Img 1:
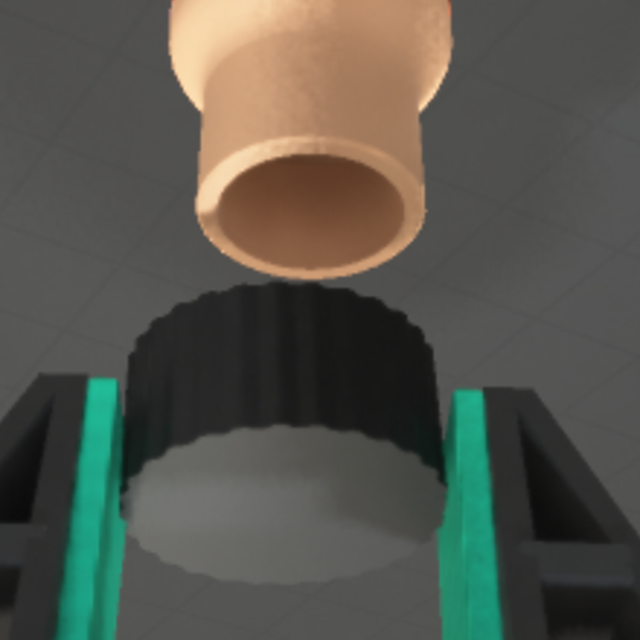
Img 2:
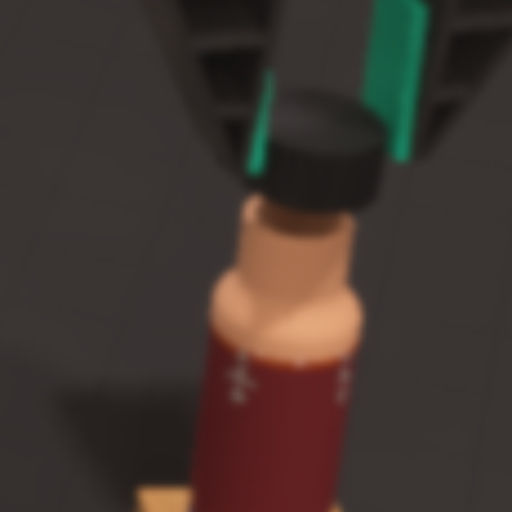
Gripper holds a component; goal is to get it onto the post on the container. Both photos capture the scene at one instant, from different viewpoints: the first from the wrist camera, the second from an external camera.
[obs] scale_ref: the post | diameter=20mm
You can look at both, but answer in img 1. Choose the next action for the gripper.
Shift the component 2.5 mm right and 6.4 mm to the near side. Then push it straight on.
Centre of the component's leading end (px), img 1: [280, 371]
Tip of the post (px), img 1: [310, 214]
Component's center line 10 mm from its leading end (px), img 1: [283, 480]
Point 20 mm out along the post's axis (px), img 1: [311, 420]
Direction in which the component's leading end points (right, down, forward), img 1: [-0.01, -0.70, 0.72]
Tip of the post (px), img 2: [298, 216]
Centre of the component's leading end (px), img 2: [307, 180]
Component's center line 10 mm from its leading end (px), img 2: [315, 132]
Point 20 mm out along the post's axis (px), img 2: [311, 123]
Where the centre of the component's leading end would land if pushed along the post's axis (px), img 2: [299, 234]
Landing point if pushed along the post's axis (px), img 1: [282, 258]
